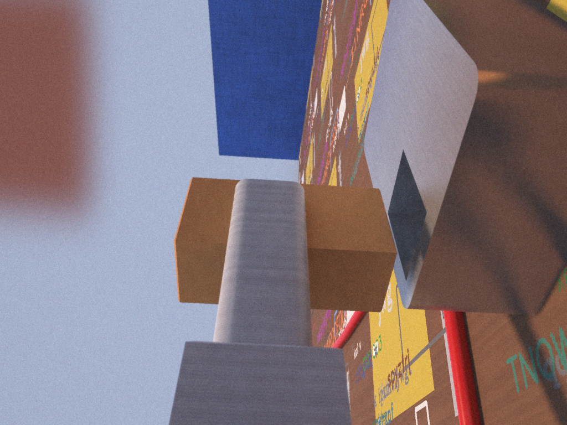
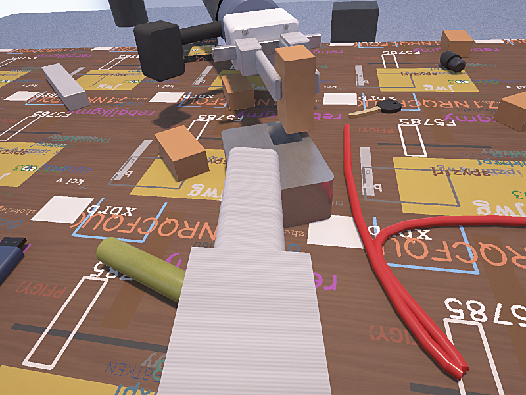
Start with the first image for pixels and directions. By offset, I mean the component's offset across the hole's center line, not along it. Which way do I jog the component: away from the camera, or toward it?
toward

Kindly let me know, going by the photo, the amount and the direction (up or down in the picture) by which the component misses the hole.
Down, 9.0 mm

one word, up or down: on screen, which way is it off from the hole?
down
